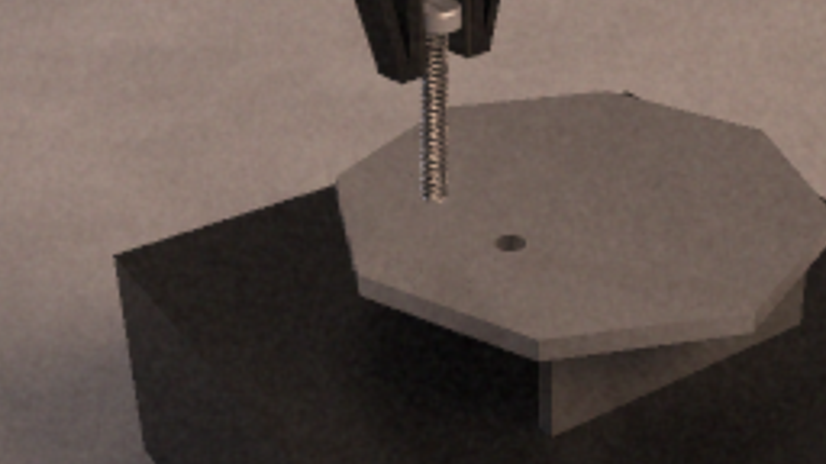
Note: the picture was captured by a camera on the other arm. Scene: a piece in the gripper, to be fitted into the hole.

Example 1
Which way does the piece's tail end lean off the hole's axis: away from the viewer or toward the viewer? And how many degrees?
toward, 1°
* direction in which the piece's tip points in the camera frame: [-0.02, 0.88, 0.47]
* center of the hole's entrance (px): (510, 243)
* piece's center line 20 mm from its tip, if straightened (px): (430, 74)
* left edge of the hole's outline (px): (493, 243)
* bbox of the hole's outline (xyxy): [493, 234, 526, 251]
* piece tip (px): (434, 196)
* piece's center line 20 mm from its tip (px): (434, 75)
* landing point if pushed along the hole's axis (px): (436, 246)
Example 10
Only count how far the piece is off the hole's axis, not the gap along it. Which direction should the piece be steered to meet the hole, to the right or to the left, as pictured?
It should be steered to the right.
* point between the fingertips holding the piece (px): (435, 62)
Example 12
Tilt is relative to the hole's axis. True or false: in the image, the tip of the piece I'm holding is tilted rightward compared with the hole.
False
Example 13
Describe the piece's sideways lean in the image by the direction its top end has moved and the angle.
Right, 2°
